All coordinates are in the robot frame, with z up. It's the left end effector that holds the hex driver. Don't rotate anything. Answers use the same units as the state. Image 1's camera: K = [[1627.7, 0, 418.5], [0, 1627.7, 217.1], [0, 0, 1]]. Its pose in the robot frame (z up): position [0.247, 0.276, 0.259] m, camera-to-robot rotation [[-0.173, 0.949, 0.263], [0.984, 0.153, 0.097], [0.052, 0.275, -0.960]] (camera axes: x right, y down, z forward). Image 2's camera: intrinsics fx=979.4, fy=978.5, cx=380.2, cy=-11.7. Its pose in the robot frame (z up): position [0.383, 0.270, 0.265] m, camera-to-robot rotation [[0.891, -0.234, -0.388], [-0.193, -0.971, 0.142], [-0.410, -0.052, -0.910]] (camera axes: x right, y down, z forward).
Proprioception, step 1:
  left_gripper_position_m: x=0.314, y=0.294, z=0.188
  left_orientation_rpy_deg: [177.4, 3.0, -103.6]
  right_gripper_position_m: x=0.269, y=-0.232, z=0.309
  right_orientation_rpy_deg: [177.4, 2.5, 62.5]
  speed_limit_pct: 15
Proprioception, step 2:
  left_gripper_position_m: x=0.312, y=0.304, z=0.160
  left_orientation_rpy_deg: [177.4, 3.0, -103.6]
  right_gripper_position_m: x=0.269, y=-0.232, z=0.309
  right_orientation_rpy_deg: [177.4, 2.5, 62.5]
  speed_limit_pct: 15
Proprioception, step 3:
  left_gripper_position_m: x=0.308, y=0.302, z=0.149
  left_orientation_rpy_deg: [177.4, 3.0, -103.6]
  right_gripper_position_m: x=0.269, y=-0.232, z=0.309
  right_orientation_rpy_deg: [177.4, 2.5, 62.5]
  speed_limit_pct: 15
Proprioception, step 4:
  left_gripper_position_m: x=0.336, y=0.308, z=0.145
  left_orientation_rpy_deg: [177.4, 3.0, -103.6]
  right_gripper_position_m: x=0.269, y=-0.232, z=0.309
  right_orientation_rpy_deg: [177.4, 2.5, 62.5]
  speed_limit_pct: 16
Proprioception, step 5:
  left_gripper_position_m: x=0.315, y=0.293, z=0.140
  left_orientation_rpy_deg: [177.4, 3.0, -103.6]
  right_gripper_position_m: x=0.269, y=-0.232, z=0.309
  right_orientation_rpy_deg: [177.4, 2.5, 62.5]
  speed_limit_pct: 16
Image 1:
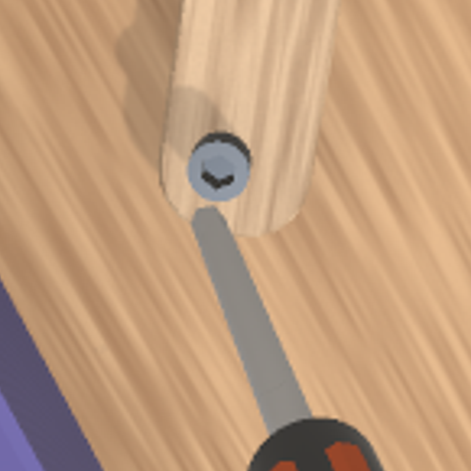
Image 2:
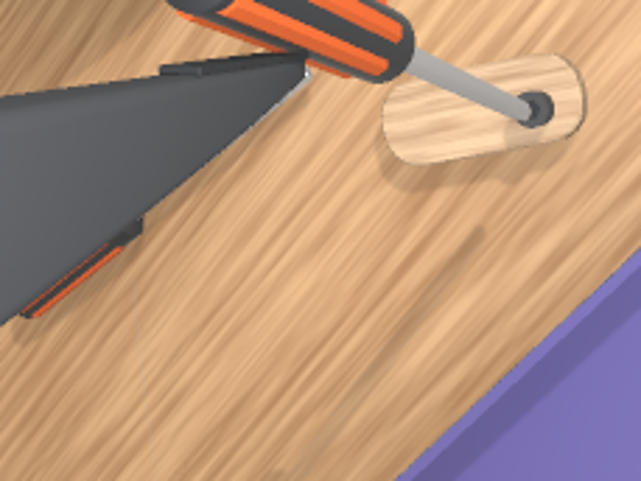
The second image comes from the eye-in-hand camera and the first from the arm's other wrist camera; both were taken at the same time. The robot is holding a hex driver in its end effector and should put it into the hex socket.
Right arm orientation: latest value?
[177.4, 2.5, 62.5]
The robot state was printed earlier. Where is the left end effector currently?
x=0.315, y=0.293, z=0.140
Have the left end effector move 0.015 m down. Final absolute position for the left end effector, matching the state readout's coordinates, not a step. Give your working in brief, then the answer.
Now at x=0.315, y=0.293, z=0.140
Move by x=0.000, y=0.000, z=-0.015
x: 0.315 + 0.000 = 0.315
y: 0.293 + 0.000 = 0.293
z: 0.140 - 0.015 = 0.125
So: x=0.315, y=0.293, z=0.125
